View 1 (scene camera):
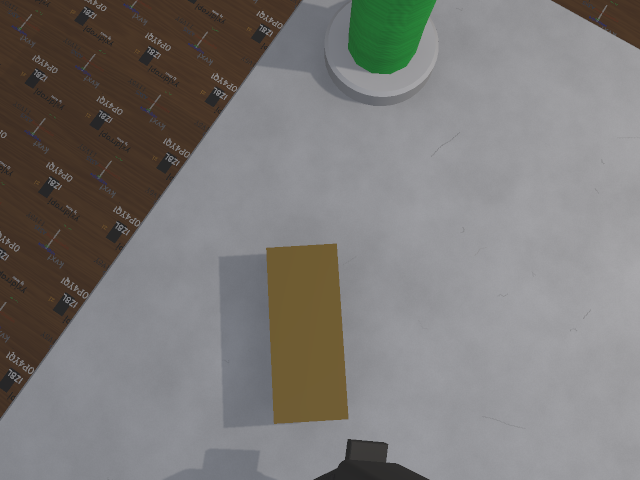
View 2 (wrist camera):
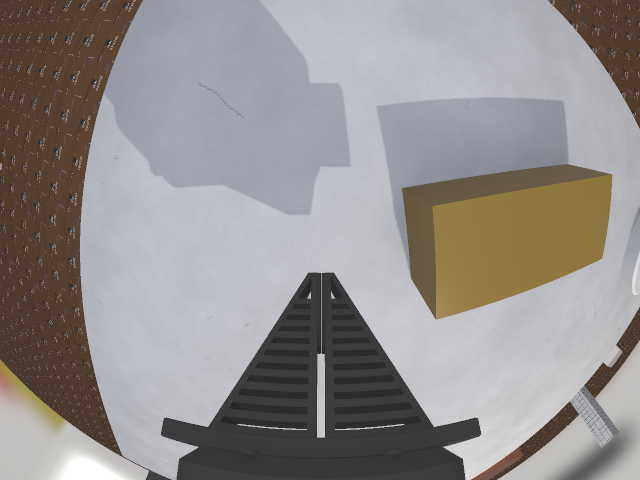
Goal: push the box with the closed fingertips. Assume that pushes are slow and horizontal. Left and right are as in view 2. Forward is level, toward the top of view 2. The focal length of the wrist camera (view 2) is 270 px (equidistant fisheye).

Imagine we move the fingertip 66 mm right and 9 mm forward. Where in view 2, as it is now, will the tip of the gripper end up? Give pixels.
(470, 255)

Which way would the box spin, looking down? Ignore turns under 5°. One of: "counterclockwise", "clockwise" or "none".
none
